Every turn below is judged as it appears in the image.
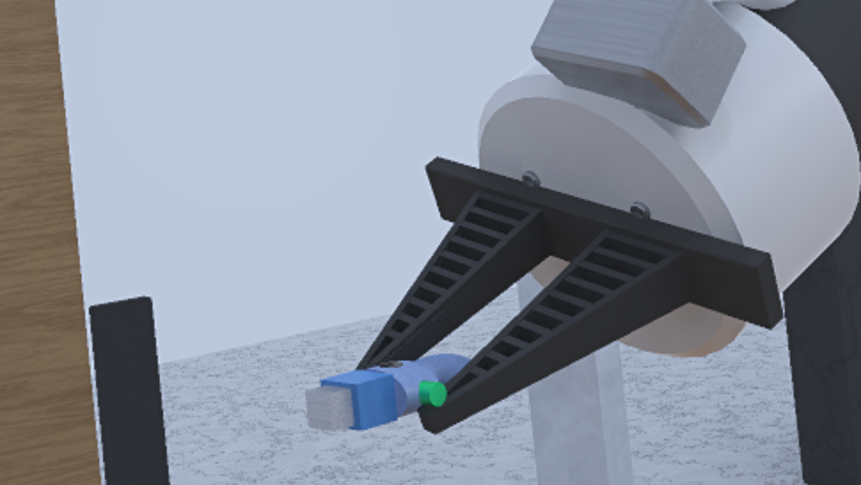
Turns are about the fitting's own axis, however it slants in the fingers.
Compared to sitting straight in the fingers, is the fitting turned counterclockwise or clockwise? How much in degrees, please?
14 deg counterclockwise
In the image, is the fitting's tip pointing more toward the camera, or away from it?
toward
